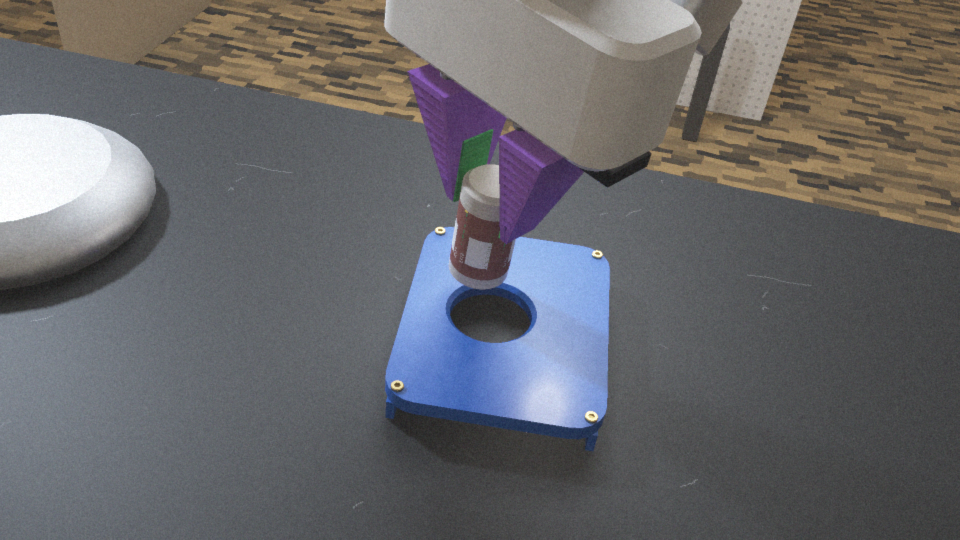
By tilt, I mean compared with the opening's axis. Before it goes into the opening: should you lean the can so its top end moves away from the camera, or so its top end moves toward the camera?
away
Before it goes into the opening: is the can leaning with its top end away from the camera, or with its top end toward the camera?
toward
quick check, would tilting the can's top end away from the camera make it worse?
no
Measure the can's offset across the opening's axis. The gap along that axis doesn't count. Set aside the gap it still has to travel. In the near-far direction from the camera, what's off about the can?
It's too far from the camera.
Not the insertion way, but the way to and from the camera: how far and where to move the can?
11.2 mm closer to the camera
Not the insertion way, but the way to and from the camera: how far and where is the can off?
11.2 mm too far from the camera
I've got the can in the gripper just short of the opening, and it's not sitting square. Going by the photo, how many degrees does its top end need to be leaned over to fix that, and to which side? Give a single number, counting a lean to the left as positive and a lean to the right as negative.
4°
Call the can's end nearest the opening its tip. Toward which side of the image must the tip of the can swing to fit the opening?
Right
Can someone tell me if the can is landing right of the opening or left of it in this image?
It's landing left of it.
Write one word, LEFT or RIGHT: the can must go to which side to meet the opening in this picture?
RIGHT
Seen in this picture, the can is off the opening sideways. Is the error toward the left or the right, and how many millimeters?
Toward the left, 7.3 mm
